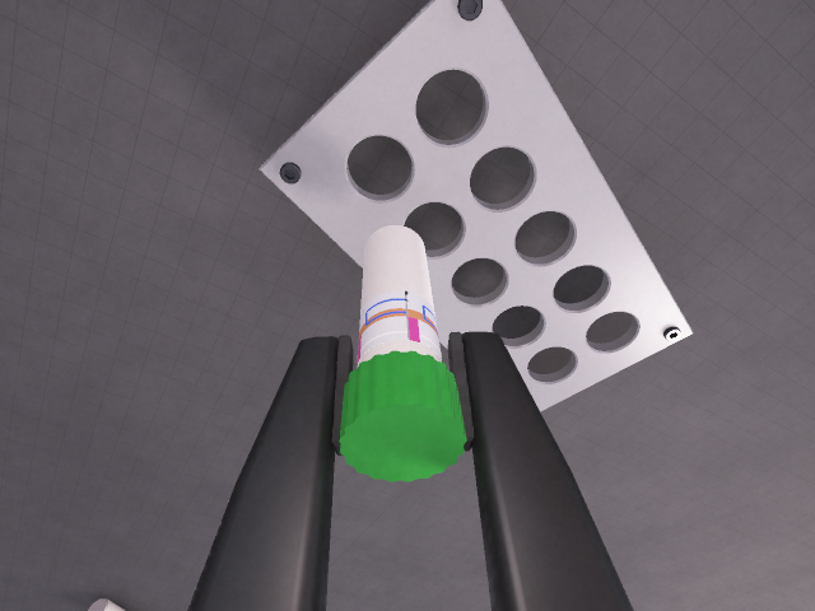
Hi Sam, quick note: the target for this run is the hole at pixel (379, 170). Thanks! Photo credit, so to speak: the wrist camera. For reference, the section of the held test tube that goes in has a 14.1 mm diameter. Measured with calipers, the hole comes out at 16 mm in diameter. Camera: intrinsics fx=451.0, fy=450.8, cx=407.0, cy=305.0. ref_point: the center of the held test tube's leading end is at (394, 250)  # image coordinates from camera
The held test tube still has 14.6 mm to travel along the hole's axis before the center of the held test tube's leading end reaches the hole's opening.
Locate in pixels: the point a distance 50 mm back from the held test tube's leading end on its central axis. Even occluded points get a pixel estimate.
(402, 423)

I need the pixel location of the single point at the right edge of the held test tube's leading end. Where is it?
(421, 250)

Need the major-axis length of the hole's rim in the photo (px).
66 px

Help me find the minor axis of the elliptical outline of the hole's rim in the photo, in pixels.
64 px

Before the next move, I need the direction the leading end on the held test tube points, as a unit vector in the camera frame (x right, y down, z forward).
[-0.04, -0.60, 0.80]

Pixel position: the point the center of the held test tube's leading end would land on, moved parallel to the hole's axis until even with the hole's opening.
(394, 223)

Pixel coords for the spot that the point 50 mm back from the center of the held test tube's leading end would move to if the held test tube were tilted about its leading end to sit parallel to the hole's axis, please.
(398, 418)

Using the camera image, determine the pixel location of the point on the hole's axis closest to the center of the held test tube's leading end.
(378, 193)

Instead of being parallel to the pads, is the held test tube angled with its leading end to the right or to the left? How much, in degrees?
left, 1 deg

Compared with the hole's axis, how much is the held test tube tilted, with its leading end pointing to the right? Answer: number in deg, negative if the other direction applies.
-1

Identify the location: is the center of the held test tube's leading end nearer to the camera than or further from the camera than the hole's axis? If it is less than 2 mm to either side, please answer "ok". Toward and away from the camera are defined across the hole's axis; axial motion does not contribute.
further

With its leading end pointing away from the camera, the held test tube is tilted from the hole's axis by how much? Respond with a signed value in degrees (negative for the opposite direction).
-1
